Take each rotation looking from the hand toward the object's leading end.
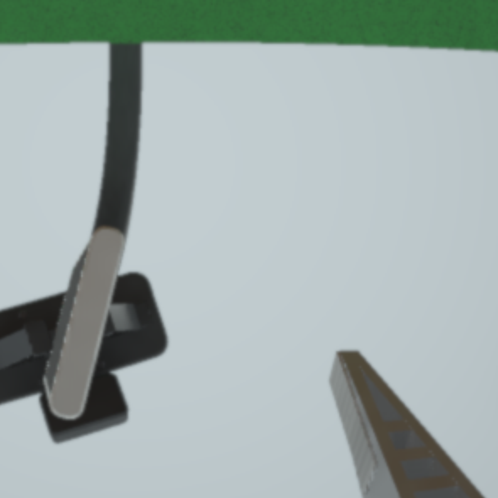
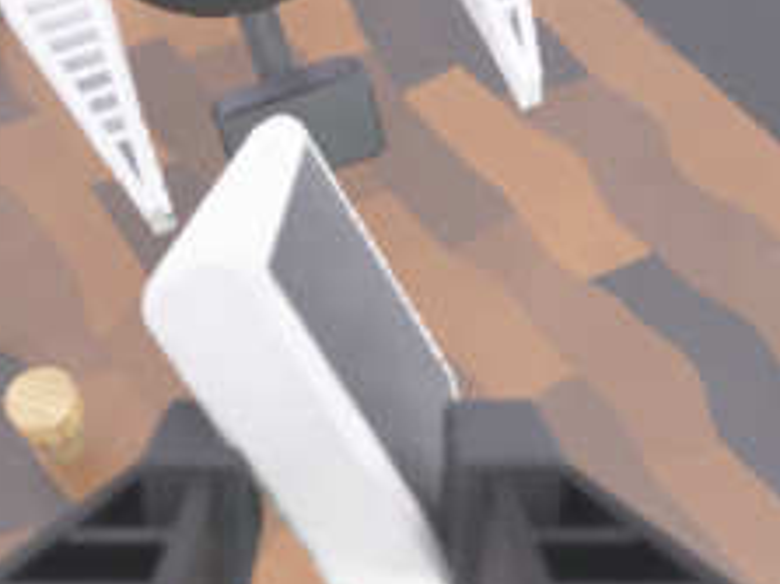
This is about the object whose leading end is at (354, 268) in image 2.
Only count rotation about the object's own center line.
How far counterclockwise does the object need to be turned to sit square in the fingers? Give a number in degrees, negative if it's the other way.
-31

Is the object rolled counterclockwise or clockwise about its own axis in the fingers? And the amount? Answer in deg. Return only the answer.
31° counterclockwise
